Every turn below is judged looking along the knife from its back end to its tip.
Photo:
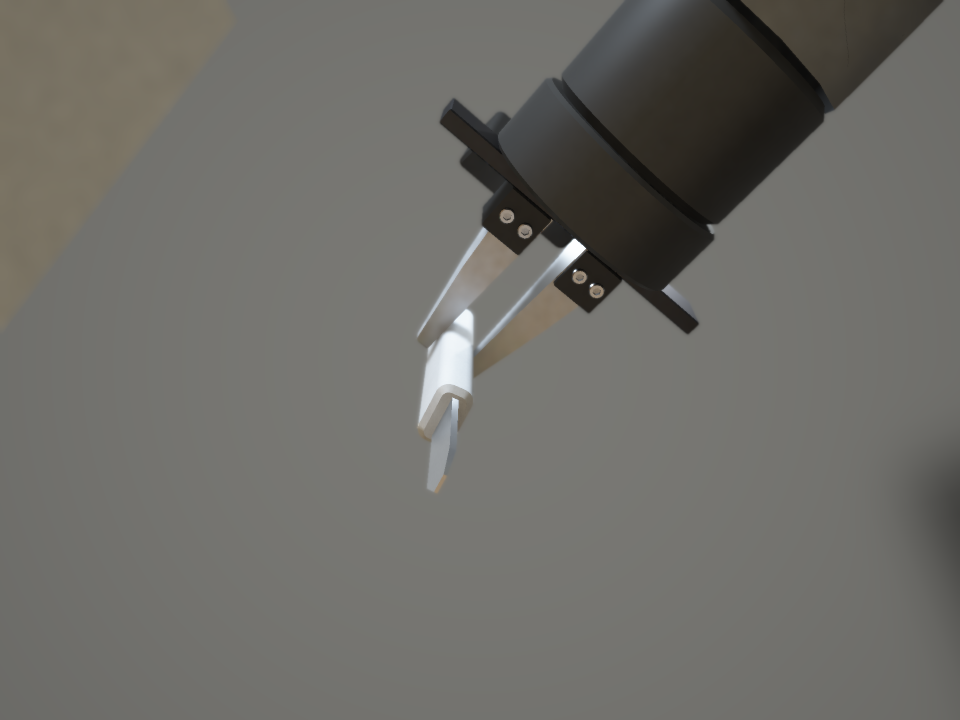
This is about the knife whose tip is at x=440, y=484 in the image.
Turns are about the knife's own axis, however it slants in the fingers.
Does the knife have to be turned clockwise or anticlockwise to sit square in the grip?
anticlockwise
